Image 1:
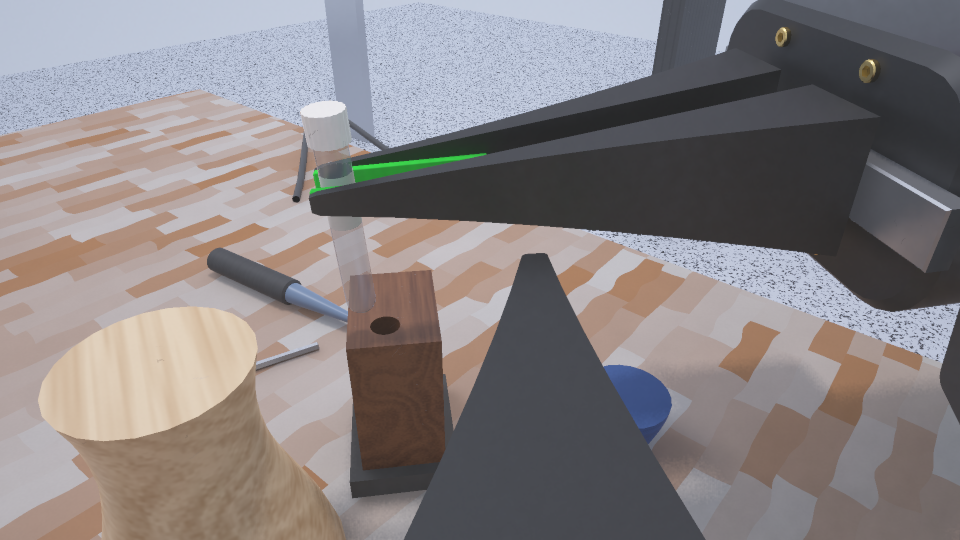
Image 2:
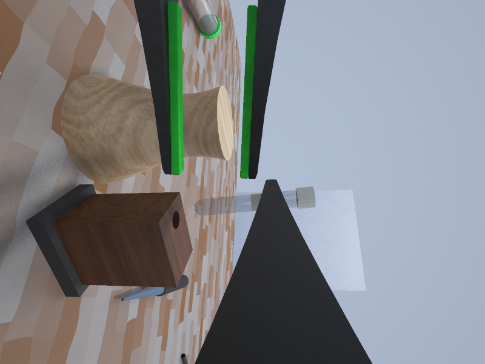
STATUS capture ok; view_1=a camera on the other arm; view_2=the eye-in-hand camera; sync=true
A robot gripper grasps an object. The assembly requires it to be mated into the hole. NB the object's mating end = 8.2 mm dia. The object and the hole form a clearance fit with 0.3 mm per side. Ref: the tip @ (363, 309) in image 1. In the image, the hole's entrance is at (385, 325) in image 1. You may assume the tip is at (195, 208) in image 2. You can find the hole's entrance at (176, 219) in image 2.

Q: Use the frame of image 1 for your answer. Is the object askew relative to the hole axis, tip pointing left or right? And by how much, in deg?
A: Right, 3°

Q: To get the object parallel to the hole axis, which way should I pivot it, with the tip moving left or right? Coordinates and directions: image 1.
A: Left

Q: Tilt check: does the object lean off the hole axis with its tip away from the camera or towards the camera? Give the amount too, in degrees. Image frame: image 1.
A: Away, 3°

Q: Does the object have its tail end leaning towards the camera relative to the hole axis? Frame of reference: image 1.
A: Yes

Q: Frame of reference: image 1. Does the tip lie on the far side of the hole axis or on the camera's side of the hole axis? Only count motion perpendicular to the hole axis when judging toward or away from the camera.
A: Camera's side

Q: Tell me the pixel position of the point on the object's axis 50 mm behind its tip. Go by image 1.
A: (330, 144)

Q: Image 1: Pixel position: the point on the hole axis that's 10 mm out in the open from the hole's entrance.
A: (382, 297)

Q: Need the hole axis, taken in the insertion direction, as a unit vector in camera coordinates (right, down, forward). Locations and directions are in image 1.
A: [-0.01, 0.84, 0.54]

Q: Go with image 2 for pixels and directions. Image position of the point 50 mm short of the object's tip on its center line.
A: (295, 198)

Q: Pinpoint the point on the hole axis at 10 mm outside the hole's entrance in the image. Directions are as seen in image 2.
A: (195, 219)

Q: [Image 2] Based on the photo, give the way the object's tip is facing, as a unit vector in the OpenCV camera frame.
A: [-0.99, 0.10, 0.11]

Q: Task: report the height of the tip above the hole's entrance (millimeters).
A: 8.6 mm

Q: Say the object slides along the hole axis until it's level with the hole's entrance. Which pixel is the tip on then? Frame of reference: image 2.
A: (178, 208)

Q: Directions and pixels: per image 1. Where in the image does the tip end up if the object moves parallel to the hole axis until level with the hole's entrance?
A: (365, 333)

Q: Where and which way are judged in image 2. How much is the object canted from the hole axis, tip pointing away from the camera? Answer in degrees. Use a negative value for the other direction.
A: -1
